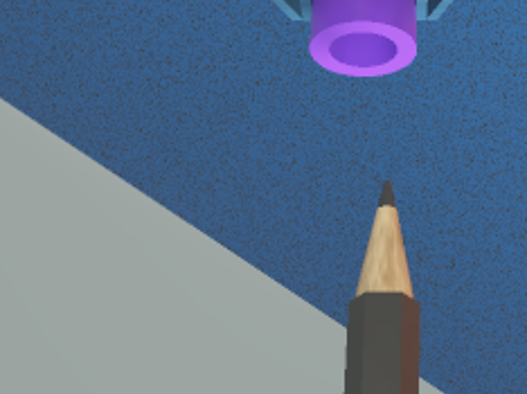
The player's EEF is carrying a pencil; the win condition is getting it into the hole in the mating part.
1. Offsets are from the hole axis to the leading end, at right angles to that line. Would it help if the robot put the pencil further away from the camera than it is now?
No
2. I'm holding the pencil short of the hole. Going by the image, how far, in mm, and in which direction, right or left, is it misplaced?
4 mm, right
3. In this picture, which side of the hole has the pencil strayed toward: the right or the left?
It has strayed toward the right.
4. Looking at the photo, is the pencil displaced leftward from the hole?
No
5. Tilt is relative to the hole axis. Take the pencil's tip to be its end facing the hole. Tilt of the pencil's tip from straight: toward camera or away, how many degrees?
Away, 3°
